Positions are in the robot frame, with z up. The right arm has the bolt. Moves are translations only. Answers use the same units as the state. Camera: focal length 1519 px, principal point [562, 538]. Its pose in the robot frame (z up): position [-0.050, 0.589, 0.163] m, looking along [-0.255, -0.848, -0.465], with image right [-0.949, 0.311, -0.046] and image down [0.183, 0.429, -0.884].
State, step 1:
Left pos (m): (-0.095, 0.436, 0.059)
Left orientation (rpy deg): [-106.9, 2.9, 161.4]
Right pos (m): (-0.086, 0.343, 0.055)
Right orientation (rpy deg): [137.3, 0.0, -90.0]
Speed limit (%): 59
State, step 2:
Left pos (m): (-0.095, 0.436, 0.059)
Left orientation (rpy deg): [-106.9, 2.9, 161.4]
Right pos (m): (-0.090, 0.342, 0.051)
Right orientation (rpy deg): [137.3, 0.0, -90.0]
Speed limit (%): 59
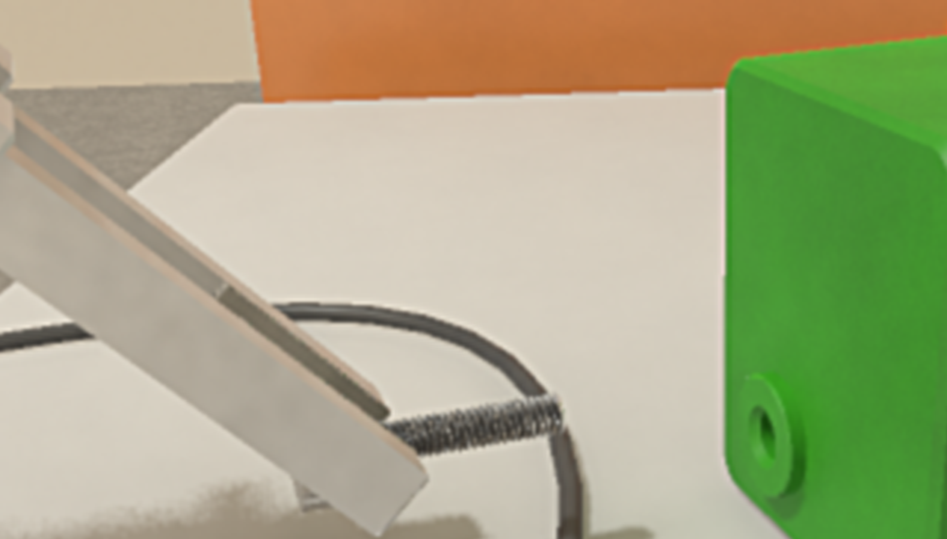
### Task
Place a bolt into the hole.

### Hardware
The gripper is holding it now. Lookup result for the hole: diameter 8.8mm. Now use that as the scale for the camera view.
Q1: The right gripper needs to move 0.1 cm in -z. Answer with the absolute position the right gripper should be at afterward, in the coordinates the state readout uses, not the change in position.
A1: (-0.090, 0.342, 0.050)

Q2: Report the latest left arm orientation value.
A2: [-106.9, 2.9, 161.4]

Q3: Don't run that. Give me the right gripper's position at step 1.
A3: (-0.086, 0.343, 0.055)
